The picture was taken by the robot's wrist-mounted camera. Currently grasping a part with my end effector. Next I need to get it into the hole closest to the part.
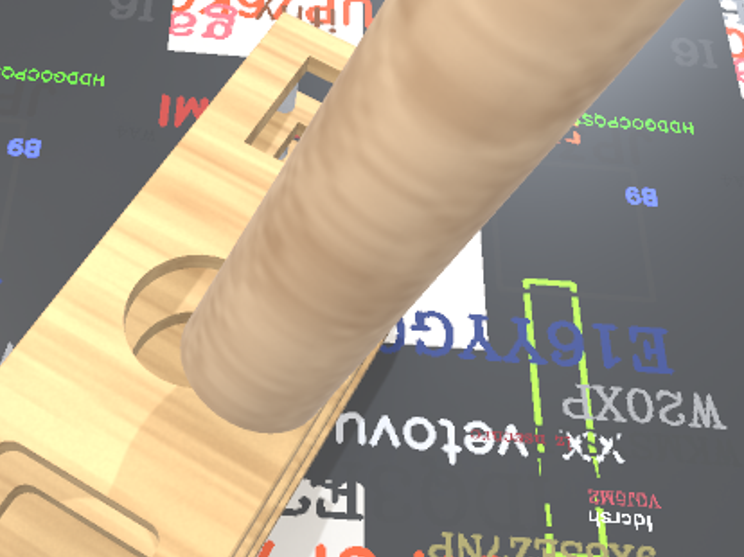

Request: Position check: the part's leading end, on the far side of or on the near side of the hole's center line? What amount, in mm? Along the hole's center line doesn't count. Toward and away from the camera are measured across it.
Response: near side, 10.6 mm
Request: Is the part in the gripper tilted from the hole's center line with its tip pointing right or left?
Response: left
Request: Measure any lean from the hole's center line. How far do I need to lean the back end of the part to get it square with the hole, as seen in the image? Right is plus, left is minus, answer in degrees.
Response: -18°
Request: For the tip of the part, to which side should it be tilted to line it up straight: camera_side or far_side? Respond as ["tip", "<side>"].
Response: ["tip", "far_side"]
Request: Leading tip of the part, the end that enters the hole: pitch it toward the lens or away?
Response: Away
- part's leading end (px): x=255, y=362
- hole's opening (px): x=199, y=319
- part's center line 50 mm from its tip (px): x=398, y=170
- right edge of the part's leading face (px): x=326, y=382
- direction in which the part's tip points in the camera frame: [-0.37, 0.56, 0.74]
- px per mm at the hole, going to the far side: 5.0
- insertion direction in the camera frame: [-0.06, 0.49, 0.87]
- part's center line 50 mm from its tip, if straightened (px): x=281, y=191
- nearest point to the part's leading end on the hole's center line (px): x=200, y=301
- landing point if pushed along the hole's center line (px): x=252, y=378
